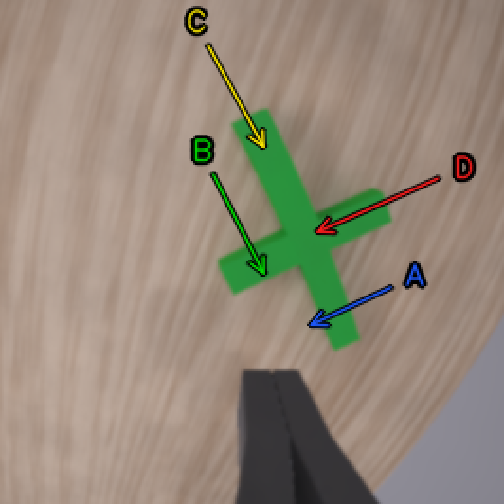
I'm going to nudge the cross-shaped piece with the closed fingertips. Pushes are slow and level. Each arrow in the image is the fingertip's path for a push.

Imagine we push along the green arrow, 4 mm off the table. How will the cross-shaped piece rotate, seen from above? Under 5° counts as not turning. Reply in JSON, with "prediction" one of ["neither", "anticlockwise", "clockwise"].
{"prediction": "anticlockwise"}
